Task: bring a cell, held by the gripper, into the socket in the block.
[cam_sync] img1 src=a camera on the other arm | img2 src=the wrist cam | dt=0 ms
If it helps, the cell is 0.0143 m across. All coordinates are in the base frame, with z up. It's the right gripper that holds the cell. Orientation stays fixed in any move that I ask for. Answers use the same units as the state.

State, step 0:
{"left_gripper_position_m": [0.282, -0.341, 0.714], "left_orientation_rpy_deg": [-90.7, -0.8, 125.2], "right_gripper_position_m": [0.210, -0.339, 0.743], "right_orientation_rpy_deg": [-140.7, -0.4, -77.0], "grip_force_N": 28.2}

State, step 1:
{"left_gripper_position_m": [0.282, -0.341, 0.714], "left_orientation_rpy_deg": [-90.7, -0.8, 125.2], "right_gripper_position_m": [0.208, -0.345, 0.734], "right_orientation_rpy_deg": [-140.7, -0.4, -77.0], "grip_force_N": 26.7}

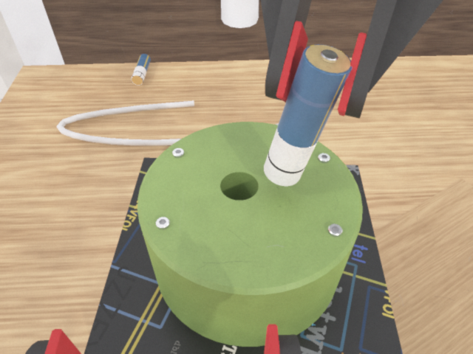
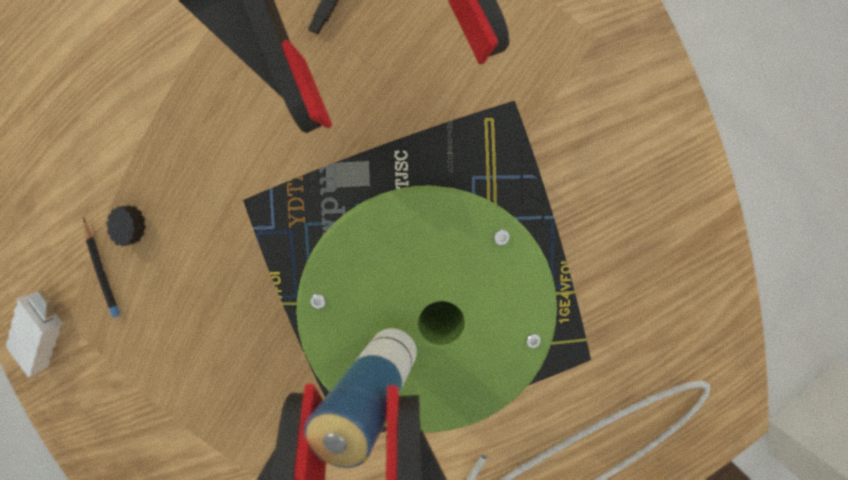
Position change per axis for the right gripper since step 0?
[-0.002, -0.006, -0.009]
